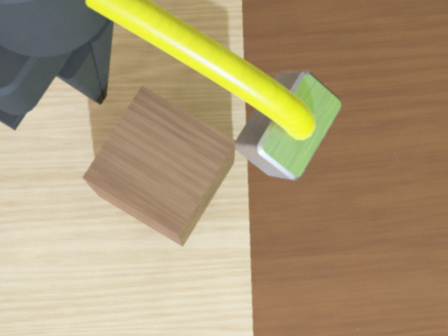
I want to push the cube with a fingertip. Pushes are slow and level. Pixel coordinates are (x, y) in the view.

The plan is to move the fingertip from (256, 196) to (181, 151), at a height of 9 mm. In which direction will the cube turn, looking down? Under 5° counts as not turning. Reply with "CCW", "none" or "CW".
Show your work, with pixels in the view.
In the view, it goes mostly left.
The center of mass is at (163, 169). Projected to the push's height, it's at (165, 176).
The push's line passes above the center of mass.
Pushing left, above the center of mass, turns it counterclockwise.
Answer: CCW
